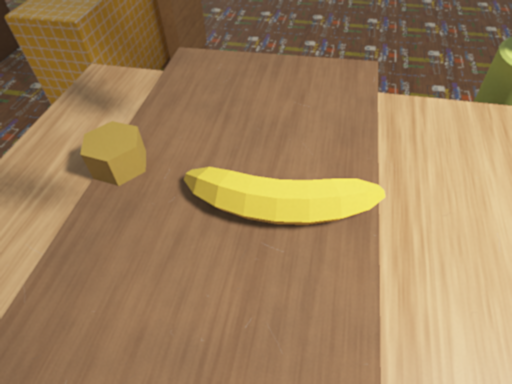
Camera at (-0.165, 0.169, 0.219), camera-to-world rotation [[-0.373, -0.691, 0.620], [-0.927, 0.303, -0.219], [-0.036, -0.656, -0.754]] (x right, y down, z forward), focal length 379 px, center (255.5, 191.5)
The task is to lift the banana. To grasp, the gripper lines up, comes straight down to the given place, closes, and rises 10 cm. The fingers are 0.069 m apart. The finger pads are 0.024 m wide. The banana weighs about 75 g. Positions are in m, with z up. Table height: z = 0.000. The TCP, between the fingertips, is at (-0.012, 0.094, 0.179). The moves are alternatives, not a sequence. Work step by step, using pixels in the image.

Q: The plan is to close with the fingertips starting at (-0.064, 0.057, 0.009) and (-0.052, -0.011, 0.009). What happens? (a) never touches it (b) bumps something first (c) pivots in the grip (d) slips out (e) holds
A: Open fingertips: (370, 244) and (443, 198)
Their height above the table: 0.009 m
Way in: clear.
Between the pads: nothing. They close 0.009 m to the side of it.
Answer: a

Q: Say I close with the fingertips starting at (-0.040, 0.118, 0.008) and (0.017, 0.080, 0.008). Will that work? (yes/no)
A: Open fingertips: (268, 247) and (285, 172)
Their height above the table: 0.008 m
Way in: clear.
The fingers overlap it by 0.020 m from their tips.
Width at the pads: 0.033 m
Once gripped, the pads press on it head-on.
Weight: about 75 g
Center of mass: (279, 196), 0.006 m horizontally from the middle of where it's gripped
The pads can hold that.
Answer: yes

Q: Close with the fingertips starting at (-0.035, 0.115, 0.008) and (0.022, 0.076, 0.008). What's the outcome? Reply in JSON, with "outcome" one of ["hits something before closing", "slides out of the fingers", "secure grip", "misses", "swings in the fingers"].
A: Open fingertips: (270, 239) and (286, 167)
Their height above the table: 0.008 m
Way in: clear.
The fingers overlap it by 0.021 m from their tips.
Width at the pads: 0.034 m
Once gripped, the pads press on it about 5° from head-on.
Weight: about 75 g
Center of mass: (279, 196), 0.006 m horizontally from the middle of where it's gripped
The pads can hold that.
Answer: {"outcome": "secure grip"}
